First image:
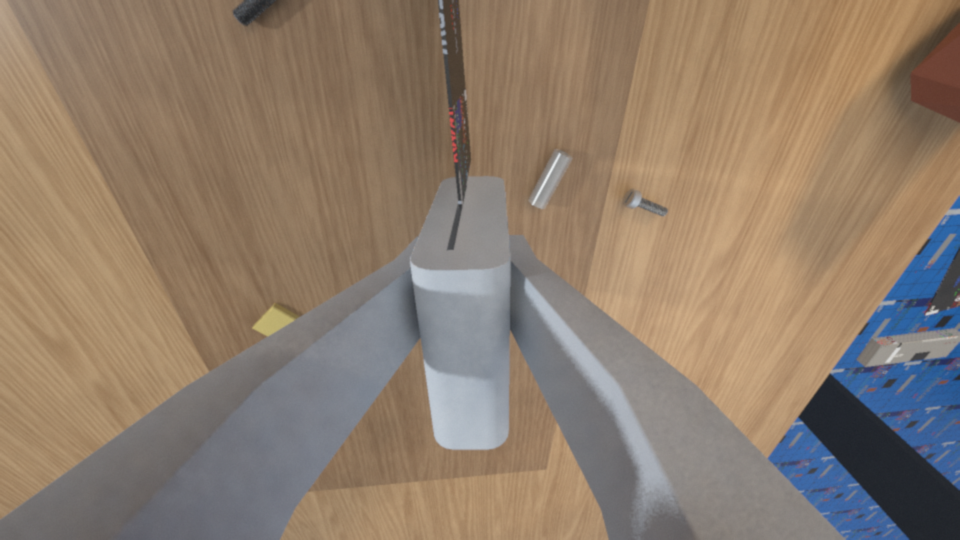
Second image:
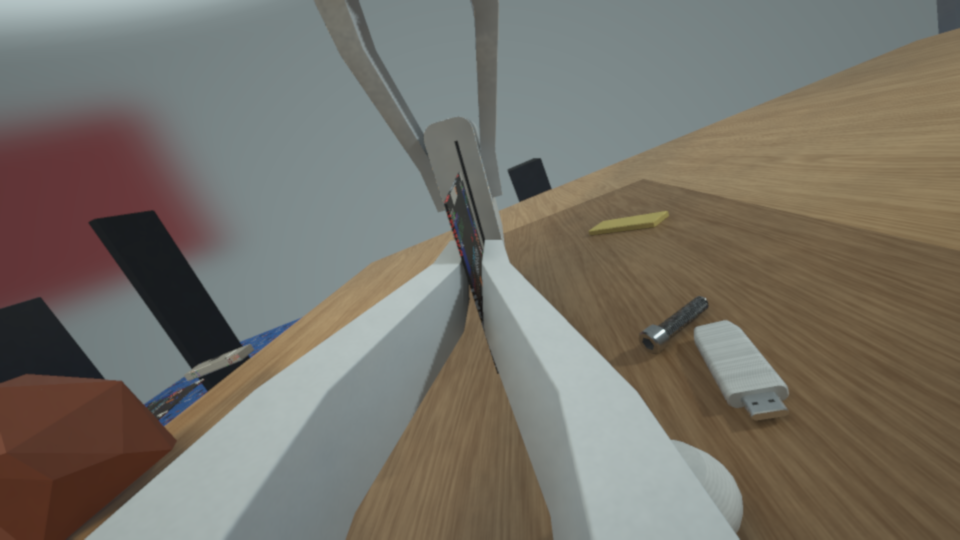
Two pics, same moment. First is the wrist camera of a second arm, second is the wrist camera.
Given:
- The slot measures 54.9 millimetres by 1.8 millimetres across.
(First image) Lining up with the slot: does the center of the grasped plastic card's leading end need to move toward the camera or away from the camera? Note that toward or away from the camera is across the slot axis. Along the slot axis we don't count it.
toward
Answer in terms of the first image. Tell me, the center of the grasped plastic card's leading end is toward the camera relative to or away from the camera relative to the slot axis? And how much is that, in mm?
away, 12.8 mm
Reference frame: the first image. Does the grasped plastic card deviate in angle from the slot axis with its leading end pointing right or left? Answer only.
right
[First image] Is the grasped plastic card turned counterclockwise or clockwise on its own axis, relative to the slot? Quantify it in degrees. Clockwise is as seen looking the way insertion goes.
0 degrees
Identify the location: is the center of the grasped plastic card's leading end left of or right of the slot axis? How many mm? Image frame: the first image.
right, 2.8 mm
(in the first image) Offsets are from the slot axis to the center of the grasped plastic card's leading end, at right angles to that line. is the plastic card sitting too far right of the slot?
yes
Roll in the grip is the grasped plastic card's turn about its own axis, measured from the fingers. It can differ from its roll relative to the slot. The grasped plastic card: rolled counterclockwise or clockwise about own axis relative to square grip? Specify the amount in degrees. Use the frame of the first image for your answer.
counterclockwise, 14 degrees
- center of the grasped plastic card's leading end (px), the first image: (466, 179)
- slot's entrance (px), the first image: (458, 210)
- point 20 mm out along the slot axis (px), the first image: (454, 141)
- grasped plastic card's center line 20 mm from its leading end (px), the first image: (460, 113)
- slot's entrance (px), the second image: (471, 198)
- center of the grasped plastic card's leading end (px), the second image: (475, 226)
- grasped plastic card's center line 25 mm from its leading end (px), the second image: (475, 239)
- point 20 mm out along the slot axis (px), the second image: (469, 205)
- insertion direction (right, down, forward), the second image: [0.01, -0.37, 0.93]
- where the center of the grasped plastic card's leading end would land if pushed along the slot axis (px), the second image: (475, 224)
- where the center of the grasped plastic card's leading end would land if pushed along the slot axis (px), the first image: (467, 196)
